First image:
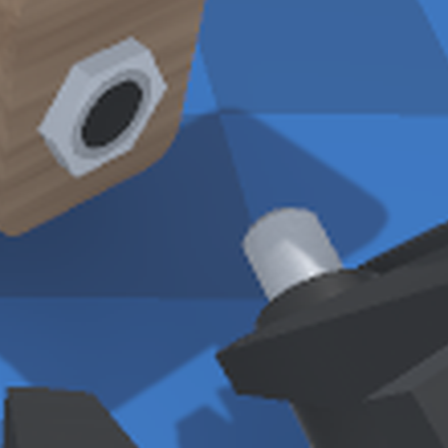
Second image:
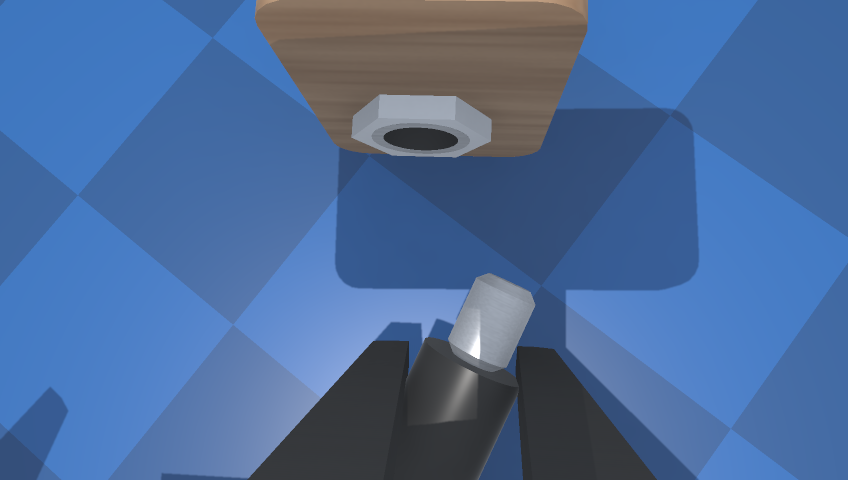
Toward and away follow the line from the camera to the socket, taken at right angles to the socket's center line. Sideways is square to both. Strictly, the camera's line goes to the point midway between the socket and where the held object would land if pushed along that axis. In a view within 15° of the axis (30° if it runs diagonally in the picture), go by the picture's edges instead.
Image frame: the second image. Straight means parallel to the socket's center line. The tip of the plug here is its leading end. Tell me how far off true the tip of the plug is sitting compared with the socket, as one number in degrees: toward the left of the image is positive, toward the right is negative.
-22.7°
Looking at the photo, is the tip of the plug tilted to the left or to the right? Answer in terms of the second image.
To the right.
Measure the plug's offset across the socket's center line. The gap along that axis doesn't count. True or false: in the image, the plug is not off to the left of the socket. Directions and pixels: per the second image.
True
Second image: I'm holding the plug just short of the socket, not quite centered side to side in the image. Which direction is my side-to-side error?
Rightward.
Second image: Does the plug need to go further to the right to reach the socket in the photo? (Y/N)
N
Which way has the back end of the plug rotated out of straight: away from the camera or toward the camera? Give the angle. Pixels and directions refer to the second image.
Away from the camera, 8.8°
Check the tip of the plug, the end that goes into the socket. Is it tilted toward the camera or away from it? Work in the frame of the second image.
Toward the camera
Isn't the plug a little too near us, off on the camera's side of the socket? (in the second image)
No
